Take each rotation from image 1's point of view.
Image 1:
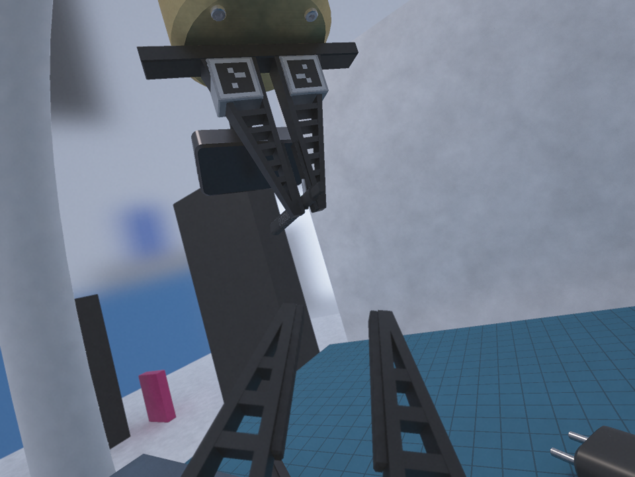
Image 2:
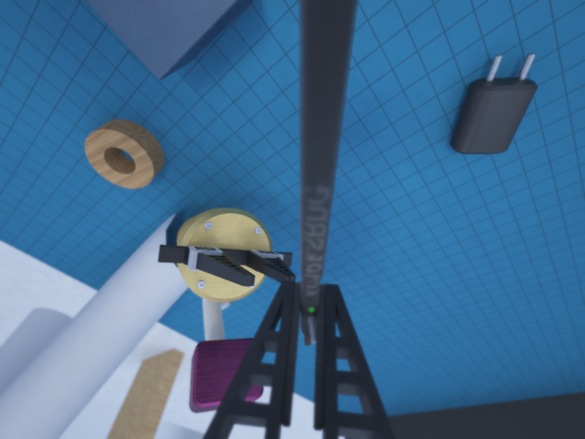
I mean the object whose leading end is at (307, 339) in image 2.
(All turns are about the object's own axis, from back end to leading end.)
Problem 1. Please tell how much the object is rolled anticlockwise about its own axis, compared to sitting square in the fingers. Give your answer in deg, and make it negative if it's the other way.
-11

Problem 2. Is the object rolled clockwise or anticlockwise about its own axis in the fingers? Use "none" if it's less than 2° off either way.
clockwise

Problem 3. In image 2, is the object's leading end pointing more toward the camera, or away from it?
away
